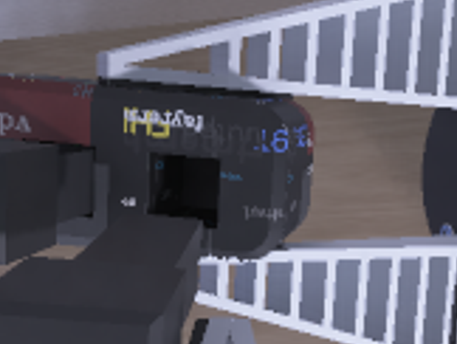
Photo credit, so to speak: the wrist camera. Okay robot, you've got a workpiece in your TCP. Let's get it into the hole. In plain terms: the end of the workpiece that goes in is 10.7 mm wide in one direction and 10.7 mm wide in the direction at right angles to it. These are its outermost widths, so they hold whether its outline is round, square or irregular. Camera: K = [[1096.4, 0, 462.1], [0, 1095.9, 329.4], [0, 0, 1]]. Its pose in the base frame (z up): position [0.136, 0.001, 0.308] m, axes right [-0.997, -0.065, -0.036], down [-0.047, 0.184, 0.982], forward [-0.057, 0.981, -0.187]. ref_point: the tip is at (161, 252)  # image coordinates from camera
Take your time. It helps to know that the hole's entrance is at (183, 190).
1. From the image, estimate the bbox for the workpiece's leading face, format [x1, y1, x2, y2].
[121, 212, 202, 292]

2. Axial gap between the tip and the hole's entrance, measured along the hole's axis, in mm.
Unclear when looking along the axis: roughly 27 to 48 mm. A side view would help.

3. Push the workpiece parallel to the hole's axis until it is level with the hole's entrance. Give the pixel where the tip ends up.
(207, 226)

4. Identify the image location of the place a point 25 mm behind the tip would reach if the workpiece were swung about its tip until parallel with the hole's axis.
(110, 282)

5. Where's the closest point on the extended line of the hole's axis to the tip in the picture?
(132, 210)

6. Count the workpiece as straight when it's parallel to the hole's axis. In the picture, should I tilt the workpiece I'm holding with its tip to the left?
No

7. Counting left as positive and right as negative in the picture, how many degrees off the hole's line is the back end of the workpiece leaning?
-7°

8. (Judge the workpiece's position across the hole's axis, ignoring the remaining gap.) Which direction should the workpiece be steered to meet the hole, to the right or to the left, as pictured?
It should be steered to the left.

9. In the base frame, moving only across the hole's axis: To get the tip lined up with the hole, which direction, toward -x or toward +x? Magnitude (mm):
4 mm +x

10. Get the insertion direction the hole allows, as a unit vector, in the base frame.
[-0.03, 0.92, -0.39]

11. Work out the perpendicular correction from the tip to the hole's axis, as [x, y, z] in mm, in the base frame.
[4.1, -2.2, -5.4]

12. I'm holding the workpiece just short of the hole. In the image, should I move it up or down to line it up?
up

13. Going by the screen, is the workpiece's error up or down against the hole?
The error is down on the screen.

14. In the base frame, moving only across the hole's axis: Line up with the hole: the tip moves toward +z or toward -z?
-z

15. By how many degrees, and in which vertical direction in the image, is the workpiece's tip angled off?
2° up

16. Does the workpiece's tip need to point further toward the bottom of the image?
Yes
